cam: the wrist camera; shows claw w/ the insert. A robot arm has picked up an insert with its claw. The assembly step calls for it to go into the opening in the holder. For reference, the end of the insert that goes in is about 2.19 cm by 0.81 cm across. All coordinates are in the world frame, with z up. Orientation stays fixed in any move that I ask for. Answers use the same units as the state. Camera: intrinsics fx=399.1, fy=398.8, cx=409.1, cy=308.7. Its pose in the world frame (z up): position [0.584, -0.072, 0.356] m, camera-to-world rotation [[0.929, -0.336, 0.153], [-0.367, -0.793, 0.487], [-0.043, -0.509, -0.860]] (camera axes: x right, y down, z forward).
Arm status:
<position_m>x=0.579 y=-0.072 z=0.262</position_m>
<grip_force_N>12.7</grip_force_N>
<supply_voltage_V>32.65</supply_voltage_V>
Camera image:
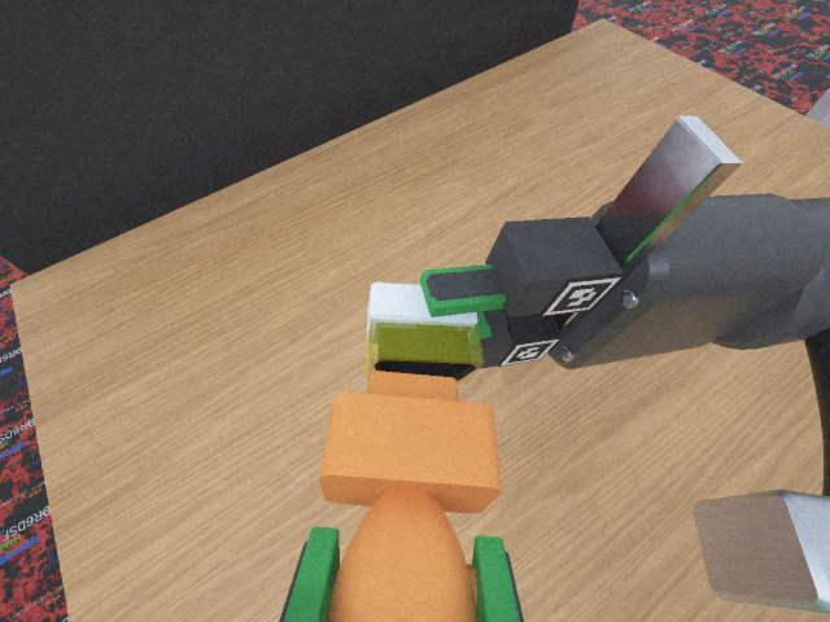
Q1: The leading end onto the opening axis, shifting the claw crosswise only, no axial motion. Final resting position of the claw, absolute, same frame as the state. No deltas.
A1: x=0.582 y=-0.073 z=0.261
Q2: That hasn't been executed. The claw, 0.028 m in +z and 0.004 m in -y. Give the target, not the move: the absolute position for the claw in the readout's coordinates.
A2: x=0.579 y=-0.076 z=0.290
